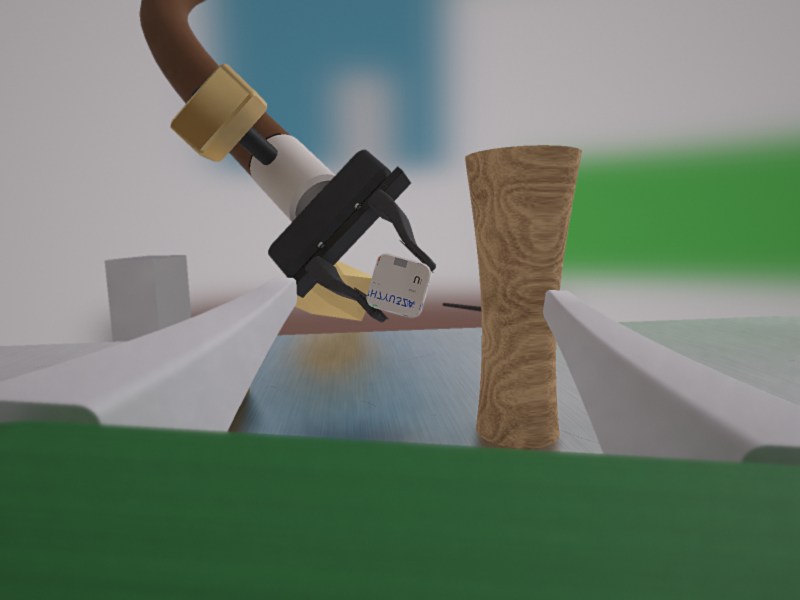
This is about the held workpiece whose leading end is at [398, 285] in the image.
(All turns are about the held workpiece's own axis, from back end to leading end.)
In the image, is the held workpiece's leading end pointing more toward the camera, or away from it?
toward
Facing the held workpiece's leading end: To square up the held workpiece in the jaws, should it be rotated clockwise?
yes
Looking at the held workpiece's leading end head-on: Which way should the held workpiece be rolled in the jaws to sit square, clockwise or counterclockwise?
clockwise
